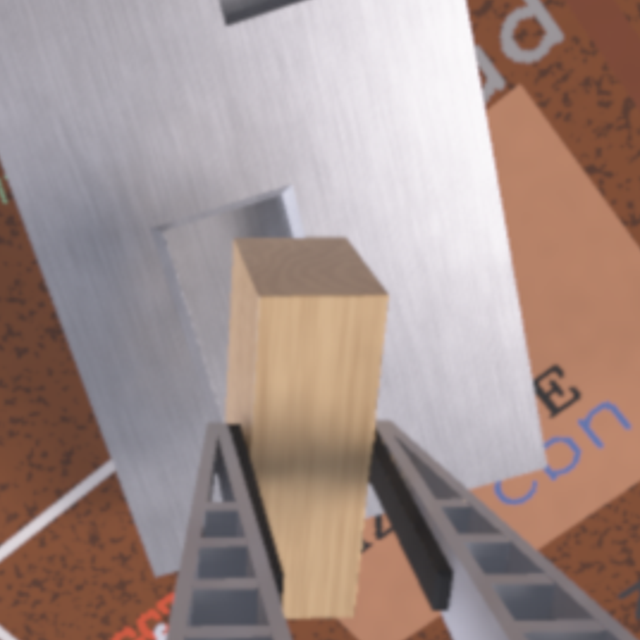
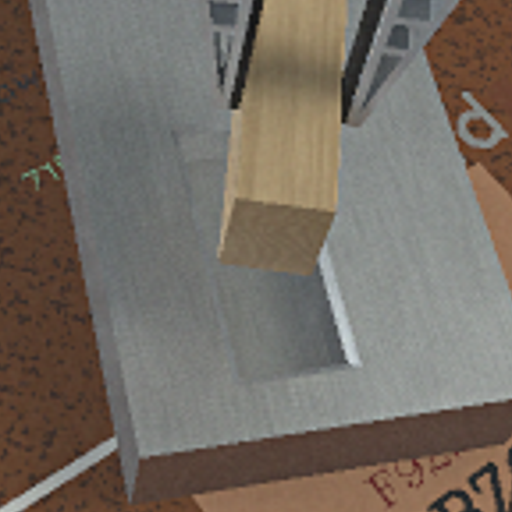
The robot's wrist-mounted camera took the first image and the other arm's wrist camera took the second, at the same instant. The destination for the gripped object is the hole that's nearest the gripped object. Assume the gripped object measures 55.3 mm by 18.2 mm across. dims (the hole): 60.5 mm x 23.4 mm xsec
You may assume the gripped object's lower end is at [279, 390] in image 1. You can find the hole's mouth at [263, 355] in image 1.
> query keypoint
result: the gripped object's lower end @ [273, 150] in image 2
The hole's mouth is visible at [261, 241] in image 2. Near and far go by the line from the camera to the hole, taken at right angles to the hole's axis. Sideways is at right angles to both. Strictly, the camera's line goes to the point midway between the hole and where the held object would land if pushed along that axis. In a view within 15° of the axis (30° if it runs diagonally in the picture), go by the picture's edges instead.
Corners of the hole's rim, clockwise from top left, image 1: [163, 234], [283, 197], [354, 464], [245, 495]
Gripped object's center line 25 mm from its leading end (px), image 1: [308, 465]
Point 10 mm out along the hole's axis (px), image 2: [268, 219]
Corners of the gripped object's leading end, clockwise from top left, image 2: [239, 36], [324, 47], [311, 276], [217, 263]
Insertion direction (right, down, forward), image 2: [-0.06, 0.51, 0.86]
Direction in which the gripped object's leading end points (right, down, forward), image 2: [-0.06, 0.51, 0.86]
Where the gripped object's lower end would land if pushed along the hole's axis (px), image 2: [254, 216]
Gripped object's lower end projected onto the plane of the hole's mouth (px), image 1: [254, 327]
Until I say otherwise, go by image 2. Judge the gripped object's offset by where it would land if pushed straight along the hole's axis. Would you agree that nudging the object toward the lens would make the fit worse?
No
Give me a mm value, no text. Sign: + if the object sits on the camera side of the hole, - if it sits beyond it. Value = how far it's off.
-5.6
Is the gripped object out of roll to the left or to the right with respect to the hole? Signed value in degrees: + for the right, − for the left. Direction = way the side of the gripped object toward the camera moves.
-18
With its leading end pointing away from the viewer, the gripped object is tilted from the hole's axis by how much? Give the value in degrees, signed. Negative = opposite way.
0
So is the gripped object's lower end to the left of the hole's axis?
Yes
